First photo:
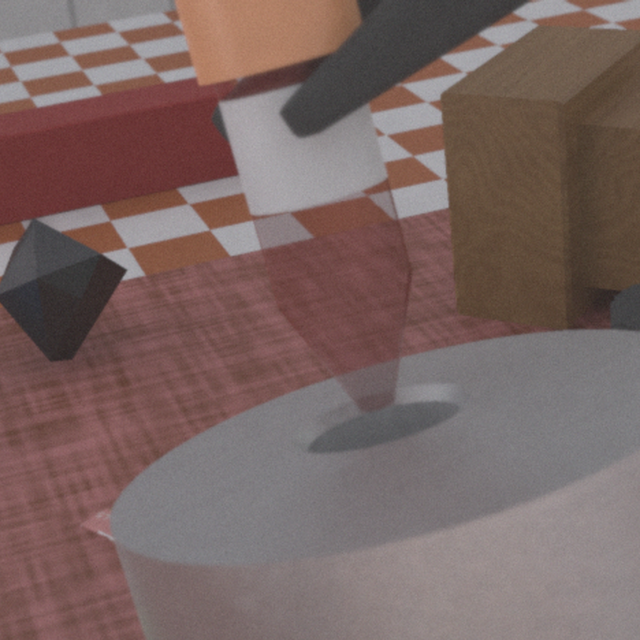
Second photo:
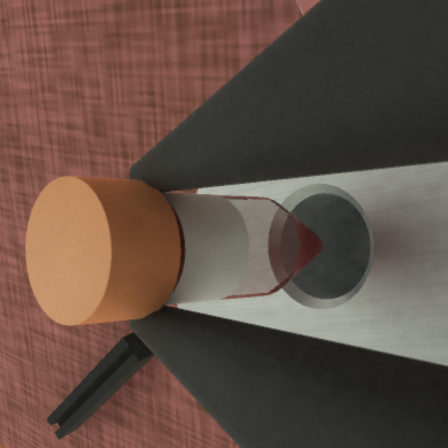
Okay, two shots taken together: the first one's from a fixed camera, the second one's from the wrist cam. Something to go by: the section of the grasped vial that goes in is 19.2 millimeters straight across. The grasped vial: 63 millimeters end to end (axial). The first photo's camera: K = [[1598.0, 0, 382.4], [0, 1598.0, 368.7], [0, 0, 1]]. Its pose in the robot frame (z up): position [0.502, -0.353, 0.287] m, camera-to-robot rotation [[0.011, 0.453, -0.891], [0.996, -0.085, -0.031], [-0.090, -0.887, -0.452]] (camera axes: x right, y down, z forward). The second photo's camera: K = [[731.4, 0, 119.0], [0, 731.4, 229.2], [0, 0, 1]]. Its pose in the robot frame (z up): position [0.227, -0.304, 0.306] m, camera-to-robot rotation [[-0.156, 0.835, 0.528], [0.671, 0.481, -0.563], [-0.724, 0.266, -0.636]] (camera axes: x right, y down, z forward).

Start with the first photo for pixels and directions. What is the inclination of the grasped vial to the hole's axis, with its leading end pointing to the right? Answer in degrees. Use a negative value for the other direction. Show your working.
Leading end at (377, 405)
50 mm back along its center line: (281, 56)
If it were straight, that would be at (281, 56)
The difference has a component of 0.0 px to the right
At about 7.51 px/mm, that's 0.0 / 7.51 = 0.0 mm
Its back end leans asin(0.0 / 50) = 0° that way
Final answer: 0
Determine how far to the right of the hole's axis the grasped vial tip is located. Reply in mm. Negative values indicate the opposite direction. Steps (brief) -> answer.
Leading end at (377, 405), hole at (380, 417)
Gap along the axis ≈ 1.7 mm
Pushed straight in, it lands at (380, 416)
Its miss has a component of 0.4 px to the left
Scale that way ≈ 7.1 px/mm
Offset = 0.4 / 7.1 = 0.1 mm
Final answer: -0.1
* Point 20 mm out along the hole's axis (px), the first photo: (343, 282)
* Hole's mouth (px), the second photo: (317, 246)
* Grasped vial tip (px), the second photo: (312, 245)
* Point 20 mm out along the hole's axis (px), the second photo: (254, 247)
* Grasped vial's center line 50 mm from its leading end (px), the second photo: (128, 249)
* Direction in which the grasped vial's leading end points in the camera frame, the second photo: [0.78, 0.00, 0.63]
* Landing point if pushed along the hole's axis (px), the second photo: (317, 245)
